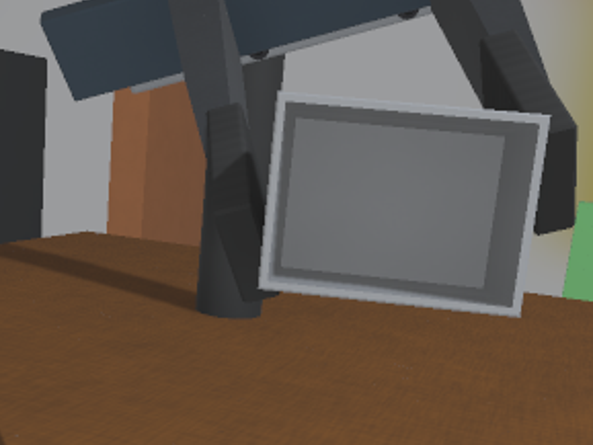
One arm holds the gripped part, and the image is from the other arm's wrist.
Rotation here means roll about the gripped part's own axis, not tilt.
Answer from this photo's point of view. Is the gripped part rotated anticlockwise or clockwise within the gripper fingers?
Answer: clockwise
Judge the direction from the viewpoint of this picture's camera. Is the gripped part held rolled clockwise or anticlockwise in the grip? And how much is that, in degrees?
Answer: clockwise, 19°
